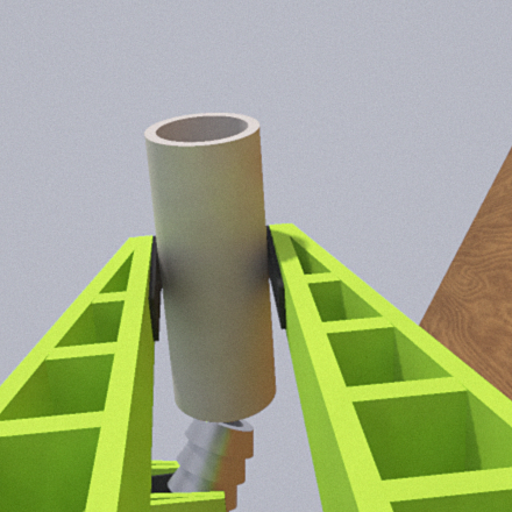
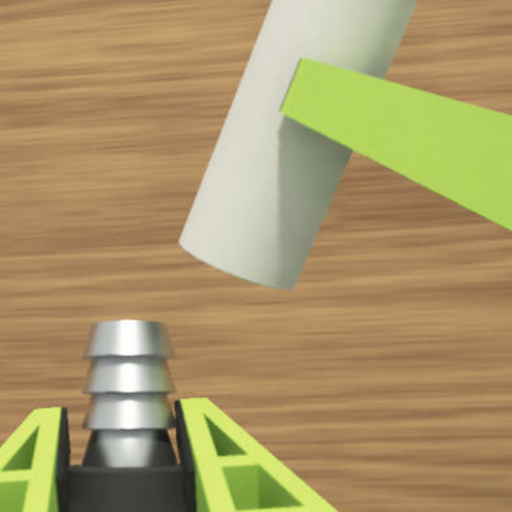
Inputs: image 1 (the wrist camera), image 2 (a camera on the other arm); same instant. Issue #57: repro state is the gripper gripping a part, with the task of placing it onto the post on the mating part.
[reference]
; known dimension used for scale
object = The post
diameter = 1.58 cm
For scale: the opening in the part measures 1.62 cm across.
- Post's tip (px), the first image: [226, 419]
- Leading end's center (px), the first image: [225, 392]
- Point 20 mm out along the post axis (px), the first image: [255, 331]
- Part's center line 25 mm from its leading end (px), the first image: [215, 278]
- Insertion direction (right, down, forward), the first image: [-0.31, 0.95, 0.00]
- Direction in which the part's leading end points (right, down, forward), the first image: [0.07, 0.93, 0.36]
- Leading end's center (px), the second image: [235, 265]
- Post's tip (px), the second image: [128, 324]
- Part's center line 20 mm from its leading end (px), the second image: [284, 147]
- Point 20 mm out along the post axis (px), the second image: [127, 204]
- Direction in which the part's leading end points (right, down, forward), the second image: [-0.35, 0.89, 0.29]
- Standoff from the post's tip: 9.2 mm
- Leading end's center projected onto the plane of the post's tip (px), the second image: [236, 321]
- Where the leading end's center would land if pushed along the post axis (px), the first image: [210, 437]

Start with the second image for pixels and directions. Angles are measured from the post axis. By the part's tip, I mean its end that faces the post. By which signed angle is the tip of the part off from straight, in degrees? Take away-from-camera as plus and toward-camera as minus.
+21.6°

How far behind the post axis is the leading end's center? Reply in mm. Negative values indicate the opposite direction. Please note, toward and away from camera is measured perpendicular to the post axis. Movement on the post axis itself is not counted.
-2.4

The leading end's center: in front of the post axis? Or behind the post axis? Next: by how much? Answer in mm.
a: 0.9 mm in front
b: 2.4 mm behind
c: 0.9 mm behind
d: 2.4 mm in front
d

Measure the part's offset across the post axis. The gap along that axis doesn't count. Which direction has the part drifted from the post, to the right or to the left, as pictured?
It has drifted to the right.

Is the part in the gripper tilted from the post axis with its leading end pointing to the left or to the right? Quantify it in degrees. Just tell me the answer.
21.8° left

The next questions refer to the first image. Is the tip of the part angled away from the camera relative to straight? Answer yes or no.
yes

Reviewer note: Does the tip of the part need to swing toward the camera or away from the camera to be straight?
The tip needs to swing 23.8° toward the camera.
